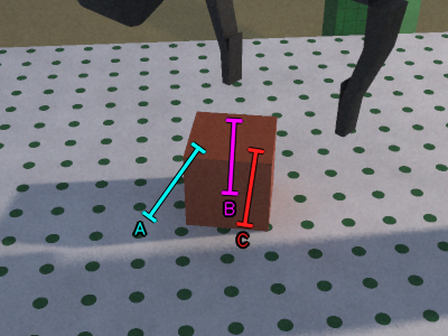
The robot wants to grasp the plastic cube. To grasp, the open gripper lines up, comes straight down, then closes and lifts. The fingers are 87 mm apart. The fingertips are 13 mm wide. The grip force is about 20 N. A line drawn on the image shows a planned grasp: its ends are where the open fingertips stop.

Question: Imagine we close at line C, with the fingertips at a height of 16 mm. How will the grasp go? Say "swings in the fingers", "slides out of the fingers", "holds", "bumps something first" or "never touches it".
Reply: holds
